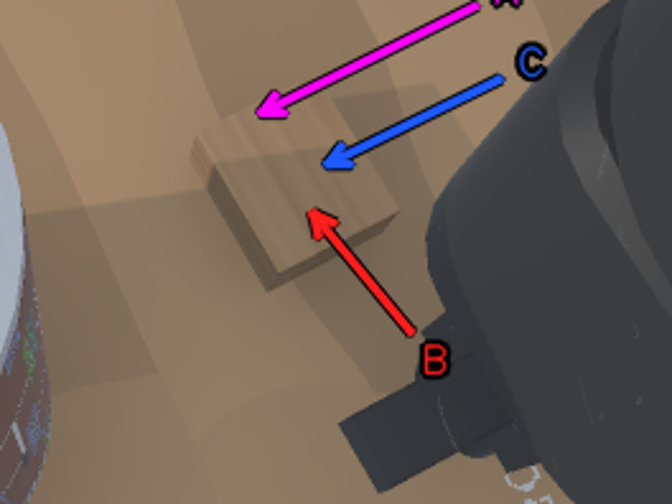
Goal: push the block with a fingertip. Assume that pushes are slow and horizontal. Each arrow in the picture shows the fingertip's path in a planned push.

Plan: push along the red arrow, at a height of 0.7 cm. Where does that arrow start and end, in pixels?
From (410, 332) to (313, 214)

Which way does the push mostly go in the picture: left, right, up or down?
up

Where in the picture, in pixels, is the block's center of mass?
(290, 184)

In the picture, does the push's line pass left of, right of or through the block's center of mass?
Through it

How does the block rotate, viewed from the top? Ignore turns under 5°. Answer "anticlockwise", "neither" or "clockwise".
neither
